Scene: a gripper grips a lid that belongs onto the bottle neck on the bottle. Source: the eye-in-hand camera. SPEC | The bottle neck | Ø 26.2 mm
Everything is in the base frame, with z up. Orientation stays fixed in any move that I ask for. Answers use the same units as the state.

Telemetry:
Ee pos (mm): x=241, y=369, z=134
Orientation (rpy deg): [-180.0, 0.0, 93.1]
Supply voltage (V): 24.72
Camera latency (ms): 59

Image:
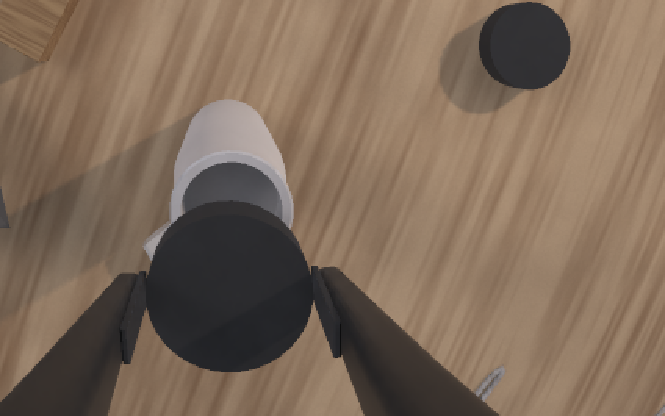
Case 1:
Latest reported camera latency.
59 ms
